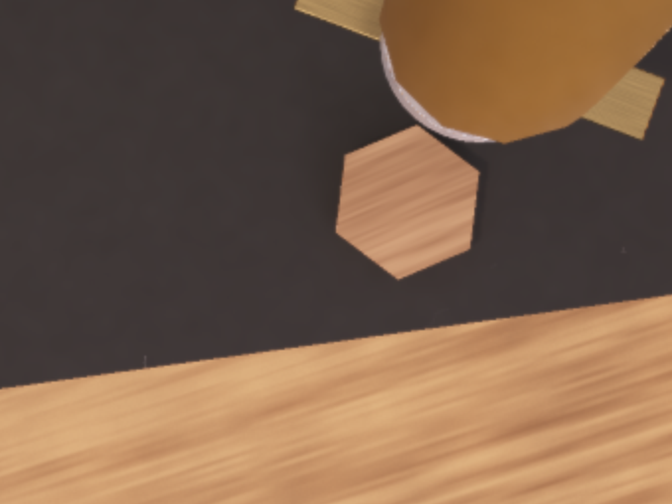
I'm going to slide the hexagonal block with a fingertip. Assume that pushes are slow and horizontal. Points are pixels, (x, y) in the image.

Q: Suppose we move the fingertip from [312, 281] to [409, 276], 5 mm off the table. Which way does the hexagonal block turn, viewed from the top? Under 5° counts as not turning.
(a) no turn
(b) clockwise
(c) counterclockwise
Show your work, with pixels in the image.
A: In the image, it goes mostly right.
The center of mass is at [406, 202].
The push's line passes below the center of mass.
Pushing right, below the center of mass, turns it counterclockwise.
Answer: c
